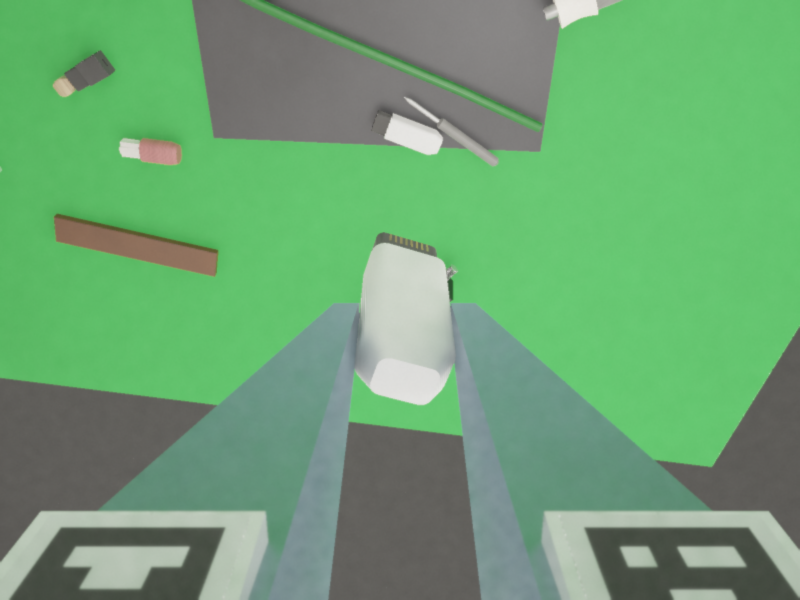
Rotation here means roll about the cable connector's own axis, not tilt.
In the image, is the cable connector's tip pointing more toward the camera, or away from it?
Away

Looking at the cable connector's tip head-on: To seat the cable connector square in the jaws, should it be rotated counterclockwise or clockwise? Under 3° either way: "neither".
Clockwise

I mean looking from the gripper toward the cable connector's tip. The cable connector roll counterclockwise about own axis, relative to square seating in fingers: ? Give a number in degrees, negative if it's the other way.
-18.0
